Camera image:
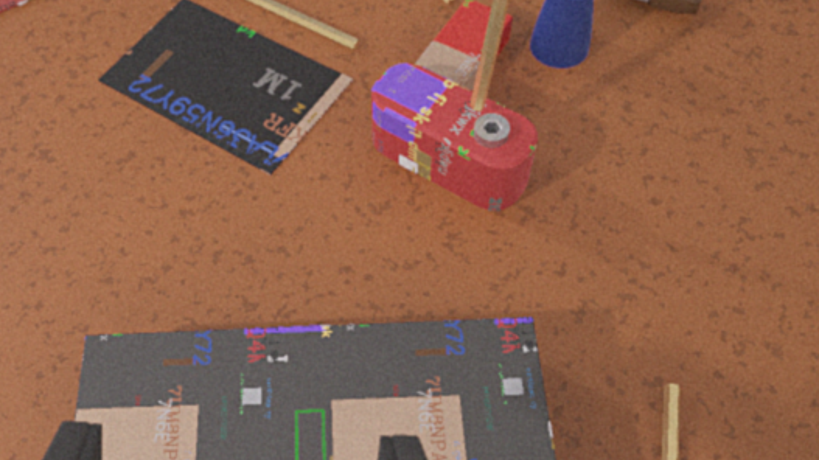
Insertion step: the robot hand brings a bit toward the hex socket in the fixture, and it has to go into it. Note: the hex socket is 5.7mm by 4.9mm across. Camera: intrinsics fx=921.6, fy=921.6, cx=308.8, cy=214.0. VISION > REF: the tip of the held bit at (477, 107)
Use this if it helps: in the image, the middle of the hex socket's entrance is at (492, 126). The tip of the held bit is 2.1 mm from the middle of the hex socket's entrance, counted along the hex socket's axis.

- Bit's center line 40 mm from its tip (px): (499, 8)
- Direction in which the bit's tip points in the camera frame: [-0.03, 0.65, 0.76]
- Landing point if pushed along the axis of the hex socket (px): (476, 111)
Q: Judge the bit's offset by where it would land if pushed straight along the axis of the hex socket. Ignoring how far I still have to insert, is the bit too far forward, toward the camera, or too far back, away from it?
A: It's too far back.
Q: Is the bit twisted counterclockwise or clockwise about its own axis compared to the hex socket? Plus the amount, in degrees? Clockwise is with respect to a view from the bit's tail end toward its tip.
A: Unclear from this view: probably between 5° clockwise and 27° counterclockwise. A closer look or another angle would help.
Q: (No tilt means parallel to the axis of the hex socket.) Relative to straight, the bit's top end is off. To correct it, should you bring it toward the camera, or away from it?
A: toward
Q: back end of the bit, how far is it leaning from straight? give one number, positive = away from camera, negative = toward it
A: +9°
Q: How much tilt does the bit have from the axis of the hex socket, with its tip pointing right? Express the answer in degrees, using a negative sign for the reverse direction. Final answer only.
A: -4
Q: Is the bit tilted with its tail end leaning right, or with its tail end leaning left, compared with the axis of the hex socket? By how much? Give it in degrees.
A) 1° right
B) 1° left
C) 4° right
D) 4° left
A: C
